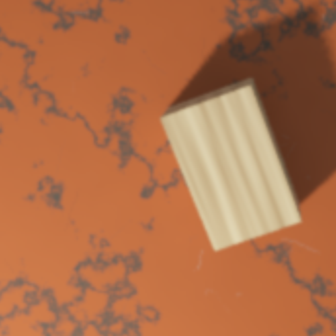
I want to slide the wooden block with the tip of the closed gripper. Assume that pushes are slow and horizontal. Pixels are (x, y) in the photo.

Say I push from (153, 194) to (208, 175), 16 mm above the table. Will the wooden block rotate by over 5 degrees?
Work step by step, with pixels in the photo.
In the photo, it goes mostly right.
The center of mass is at (233, 163).
The push's line passes through the center of mass.
Pushing right, through the center of mass, slides it with almost no turn.
Answer: No
